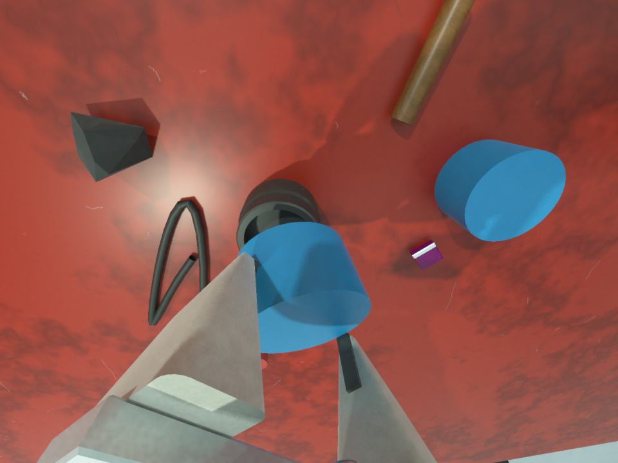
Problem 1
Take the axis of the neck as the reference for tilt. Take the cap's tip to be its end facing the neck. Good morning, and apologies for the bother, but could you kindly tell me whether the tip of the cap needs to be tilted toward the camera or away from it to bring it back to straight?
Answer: Away
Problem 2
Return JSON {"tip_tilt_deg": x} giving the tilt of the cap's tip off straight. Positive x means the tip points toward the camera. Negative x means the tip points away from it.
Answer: {"tip_tilt_deg": 16}
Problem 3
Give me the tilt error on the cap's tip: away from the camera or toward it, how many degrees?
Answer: Toward the camera, 16°
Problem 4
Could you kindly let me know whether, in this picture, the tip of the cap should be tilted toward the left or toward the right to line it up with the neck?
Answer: The tip should be tilted toward the right.
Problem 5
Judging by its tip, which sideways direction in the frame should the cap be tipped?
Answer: Right
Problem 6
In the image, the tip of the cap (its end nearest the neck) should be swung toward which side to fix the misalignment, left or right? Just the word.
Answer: right
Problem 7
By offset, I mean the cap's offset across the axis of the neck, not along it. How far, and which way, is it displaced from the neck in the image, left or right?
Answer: 6.7 mm right
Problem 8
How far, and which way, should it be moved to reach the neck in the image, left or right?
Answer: 6.7 mm left
